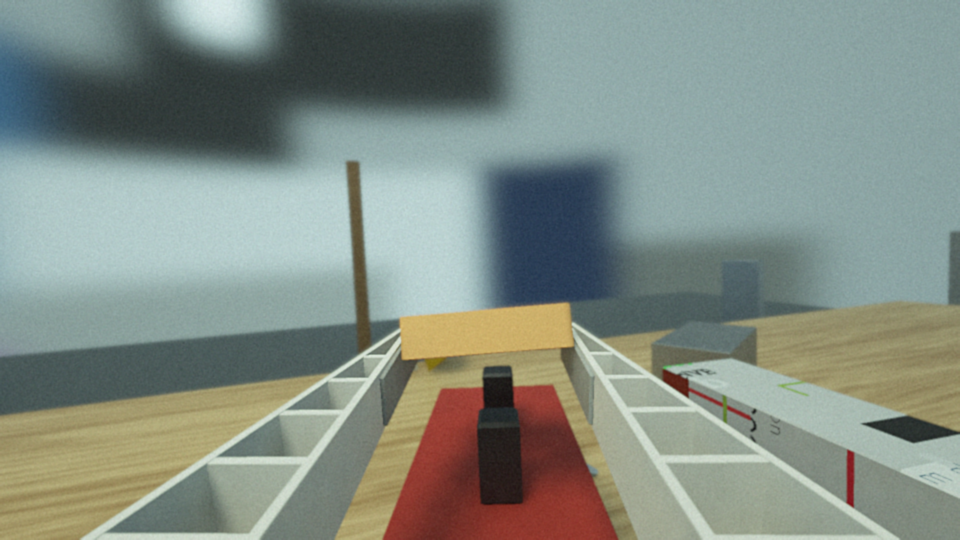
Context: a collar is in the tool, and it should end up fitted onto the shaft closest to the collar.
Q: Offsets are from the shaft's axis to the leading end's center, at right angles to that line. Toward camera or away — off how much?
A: 5.7 mm toward the camera.
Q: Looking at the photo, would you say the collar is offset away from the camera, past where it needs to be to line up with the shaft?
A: No
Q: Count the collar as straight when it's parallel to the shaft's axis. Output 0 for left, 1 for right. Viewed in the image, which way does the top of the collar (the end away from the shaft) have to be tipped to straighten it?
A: 1
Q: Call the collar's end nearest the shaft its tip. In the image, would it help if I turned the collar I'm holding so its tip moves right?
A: No
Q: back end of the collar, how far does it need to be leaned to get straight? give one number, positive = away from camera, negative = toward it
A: -12°
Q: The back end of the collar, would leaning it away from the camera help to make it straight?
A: No
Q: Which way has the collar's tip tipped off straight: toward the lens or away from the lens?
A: Toward the lens, by 12°.
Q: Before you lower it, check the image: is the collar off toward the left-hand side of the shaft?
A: Yes
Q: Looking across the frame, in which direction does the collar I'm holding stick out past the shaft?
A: To the left.
